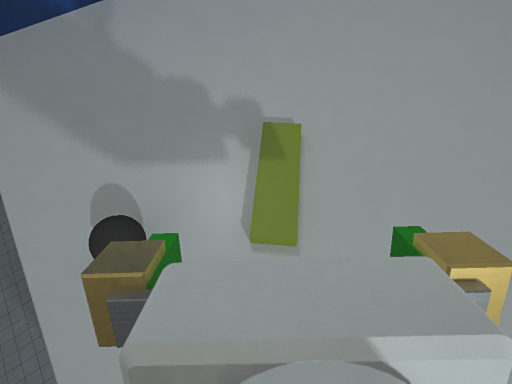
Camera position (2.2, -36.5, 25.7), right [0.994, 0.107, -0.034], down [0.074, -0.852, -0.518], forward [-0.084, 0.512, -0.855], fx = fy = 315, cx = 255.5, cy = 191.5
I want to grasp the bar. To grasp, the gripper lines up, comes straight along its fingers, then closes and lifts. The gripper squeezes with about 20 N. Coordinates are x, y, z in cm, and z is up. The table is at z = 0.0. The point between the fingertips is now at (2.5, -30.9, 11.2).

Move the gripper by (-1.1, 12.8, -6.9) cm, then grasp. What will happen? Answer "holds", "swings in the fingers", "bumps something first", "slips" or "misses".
misses

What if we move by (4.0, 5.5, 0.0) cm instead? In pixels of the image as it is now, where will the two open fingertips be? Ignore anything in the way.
(271, 165) and (451, 159)

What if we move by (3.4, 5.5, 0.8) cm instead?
(260, 156) and (447, 149)

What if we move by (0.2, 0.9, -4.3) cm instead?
(203, 262) and (367, 257)

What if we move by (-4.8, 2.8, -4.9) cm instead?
(139, 231) and (288, 227)

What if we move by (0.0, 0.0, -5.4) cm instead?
(201, 281) and (361, 277)

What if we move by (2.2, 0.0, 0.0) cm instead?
(226, 255) and (437, 249)

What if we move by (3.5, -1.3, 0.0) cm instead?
(248, 285) and (471, 279)
